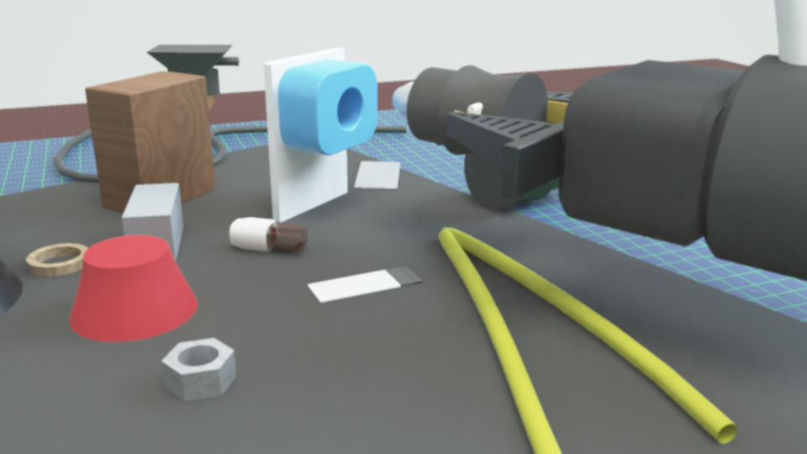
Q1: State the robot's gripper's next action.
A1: Swing the held part's rear end 5.1° away from the camera, pivoting on its tip. Shift the held part 8.1 mm down in the image and 3.0 mm away from the camera. Then push it straight in.

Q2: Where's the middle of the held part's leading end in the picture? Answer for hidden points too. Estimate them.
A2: (399,98)

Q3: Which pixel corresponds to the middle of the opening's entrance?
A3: (350,109)

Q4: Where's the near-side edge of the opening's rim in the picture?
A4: (338,107)

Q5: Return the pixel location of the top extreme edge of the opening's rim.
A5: (353,88)

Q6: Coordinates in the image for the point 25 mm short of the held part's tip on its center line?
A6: (444,106)

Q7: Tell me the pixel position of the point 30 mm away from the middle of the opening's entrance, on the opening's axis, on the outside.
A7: (403,117)

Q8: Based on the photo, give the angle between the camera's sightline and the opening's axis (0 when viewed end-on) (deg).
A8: 53.7

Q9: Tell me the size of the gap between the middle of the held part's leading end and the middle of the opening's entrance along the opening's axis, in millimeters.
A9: 28.5

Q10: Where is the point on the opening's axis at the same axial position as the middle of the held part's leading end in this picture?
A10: (400,117)

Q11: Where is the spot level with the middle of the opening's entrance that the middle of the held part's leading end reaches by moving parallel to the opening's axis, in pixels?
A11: (349,91)
